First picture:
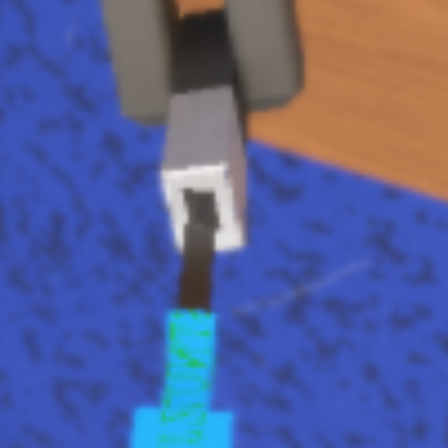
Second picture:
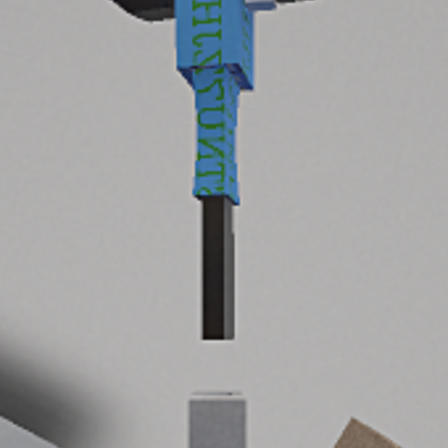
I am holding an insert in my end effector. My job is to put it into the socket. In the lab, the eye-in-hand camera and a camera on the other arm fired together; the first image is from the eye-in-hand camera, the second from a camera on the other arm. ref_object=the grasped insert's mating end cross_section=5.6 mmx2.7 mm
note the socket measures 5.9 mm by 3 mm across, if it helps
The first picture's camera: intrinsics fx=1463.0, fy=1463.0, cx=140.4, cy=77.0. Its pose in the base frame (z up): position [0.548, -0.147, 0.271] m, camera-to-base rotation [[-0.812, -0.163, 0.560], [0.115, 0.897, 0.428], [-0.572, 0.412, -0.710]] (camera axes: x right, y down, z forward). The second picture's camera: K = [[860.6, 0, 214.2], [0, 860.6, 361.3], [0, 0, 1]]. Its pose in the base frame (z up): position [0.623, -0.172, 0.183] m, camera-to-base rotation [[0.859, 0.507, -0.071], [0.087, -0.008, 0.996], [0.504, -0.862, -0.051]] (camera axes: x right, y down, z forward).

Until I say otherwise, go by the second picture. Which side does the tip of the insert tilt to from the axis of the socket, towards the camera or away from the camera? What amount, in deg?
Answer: 0 degrees
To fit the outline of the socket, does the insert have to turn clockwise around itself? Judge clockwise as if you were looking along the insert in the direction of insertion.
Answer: No
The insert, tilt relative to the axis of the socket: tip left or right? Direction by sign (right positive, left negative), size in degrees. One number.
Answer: 0
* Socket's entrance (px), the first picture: (202, 212)
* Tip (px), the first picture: (199, 247)
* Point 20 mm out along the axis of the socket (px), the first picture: (192, 339)
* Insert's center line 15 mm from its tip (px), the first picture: (191, 346)
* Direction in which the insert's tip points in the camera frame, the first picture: [0.08, -0.44, 0.90]
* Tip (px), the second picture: (217, 339)
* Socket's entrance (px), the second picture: (217, 393)
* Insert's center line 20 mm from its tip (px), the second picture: (216, 161)
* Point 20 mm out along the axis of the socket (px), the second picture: (217, 215)
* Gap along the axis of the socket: 6.0 mm
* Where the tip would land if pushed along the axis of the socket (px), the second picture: (217, 393)
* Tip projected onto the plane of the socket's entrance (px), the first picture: (202, 212)
